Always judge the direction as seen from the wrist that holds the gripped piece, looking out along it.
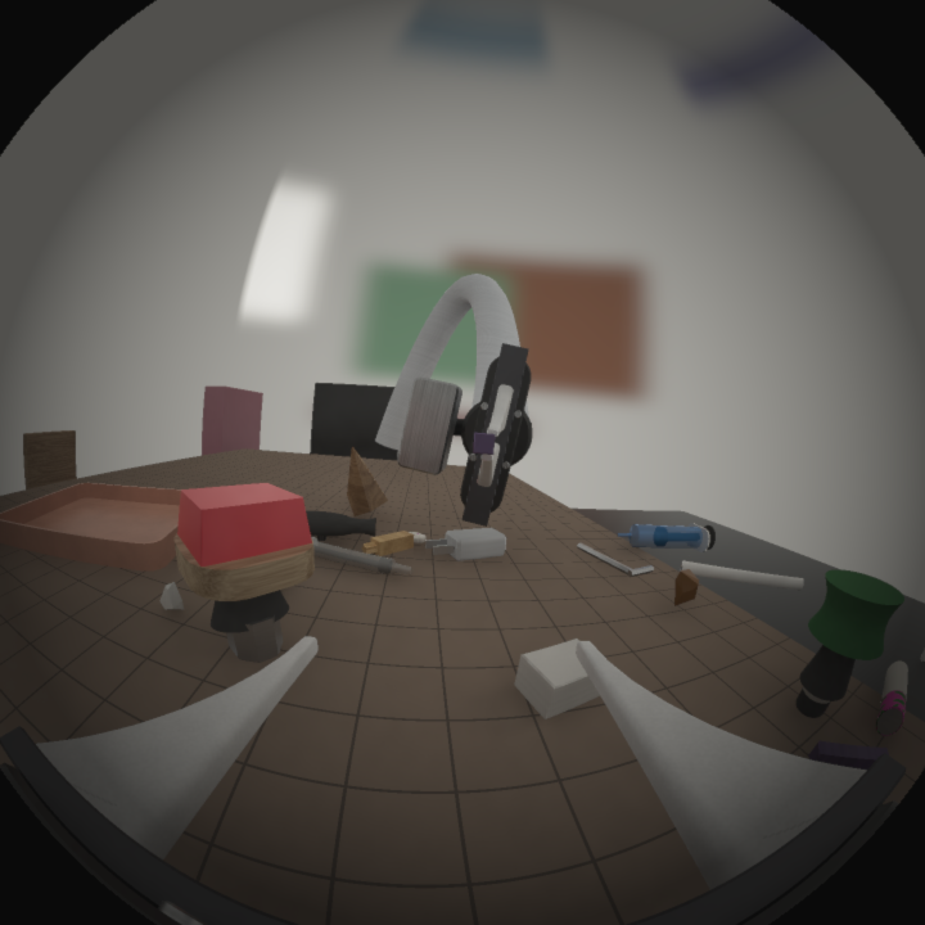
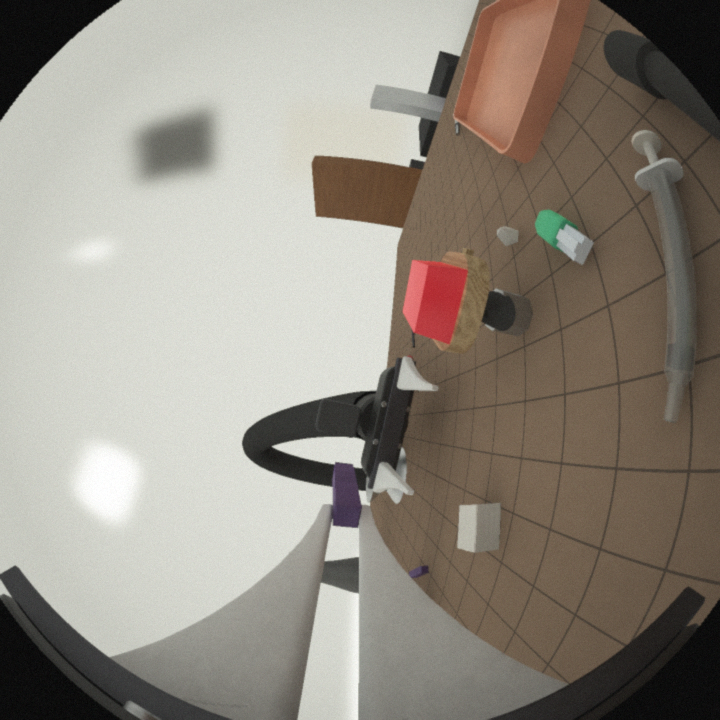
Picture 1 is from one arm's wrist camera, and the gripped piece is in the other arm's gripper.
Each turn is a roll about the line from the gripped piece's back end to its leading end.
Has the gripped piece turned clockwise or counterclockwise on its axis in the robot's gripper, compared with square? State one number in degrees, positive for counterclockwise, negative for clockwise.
-9
